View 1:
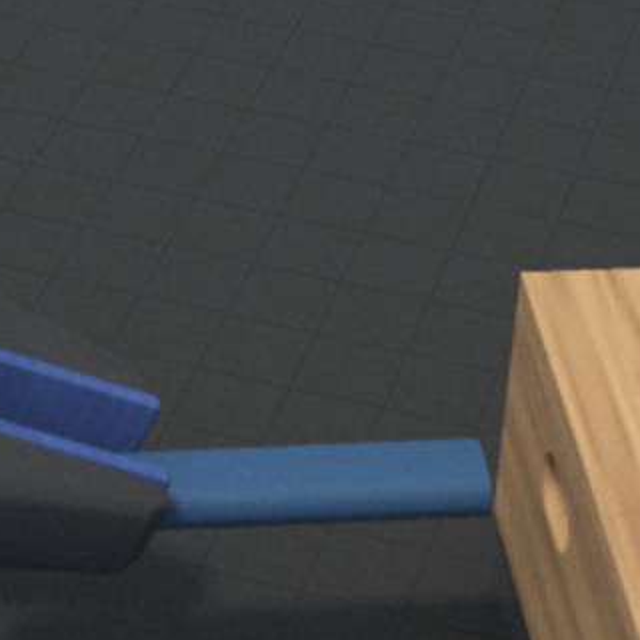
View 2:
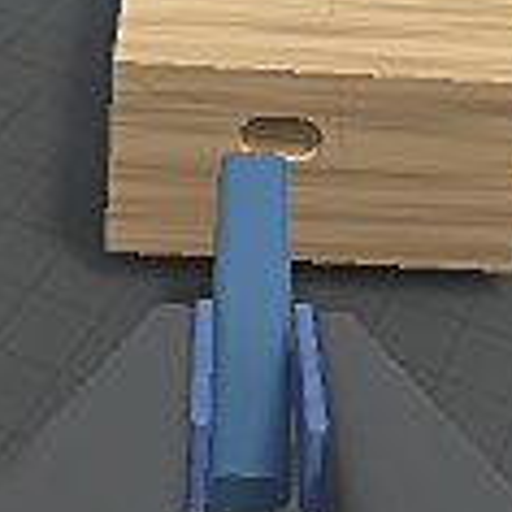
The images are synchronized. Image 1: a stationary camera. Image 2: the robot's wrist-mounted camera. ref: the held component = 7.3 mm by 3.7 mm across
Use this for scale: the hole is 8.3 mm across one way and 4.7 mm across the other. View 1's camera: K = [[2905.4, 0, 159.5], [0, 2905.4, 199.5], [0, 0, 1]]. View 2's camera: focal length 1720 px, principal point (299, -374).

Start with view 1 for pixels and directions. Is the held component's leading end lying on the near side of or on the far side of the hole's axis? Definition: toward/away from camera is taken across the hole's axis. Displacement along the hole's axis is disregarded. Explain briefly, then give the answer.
View 1: tip at (482, 477), hole at (555, 501)
View 2: tip at (253, 166), hole at (280, 138)
Let g be the gap along the axis, d the offset away from view 1's camera, and s the offset downward in view 1
s ≈ -2.1 mm
In view 1 it looks 5.5 mm out along the axis: 0.98 g + 0.21 d = 5.5
In view 2 it looks -2.8 mm across the axis (right is positive): -0.81 d + 0.59 s = -2.8
Solving: g = 5.2 mm, d = 1.9 mm
Answer: far side
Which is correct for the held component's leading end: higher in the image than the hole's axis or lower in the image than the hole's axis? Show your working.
Tip at (482, 477), hole at (555, 501)
Gap along the axis ≈ 5.2 mm
Pushed straight in, it lands at (548, 474)
Its miss has a component of 27.0 px toward the top of the picture
Scale that way ≈ 13.02 px/mm
Offset = 27.0 / 13.02 = 2.1 mm
Answer: higher
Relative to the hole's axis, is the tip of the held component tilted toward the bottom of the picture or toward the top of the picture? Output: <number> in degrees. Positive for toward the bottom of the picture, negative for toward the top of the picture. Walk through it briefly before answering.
Tip at (482, 477)
20 mm back along its center line: (225, 488)
If it were straight, that would be at (225, 487)
The difference has a component of 0.7 px toward the bottom of the picture
At about 13.08 px/mm, that's 0.7 / 13.08 = 0.1 mm
Its back end leans asin(0.1 / 20) = 0° that way
Answer: 0
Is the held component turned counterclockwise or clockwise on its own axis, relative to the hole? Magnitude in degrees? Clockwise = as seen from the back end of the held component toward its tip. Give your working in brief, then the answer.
Across its tip, its midline runs from (480, 495) to (484, 458)
Matched to the hole, that would run from (480, 495) to (484, 458)
So it's rolled about 0°
Answer: 0°
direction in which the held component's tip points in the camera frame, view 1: [1.00, -0.03, 0.08]
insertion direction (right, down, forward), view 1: [1.00, -0.03, 0.09]
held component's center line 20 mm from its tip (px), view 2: (251, 307)
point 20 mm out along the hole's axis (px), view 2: (280, 271)
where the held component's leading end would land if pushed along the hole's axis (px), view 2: (254, 134)
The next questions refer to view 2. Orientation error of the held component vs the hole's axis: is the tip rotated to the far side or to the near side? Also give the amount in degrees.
0°
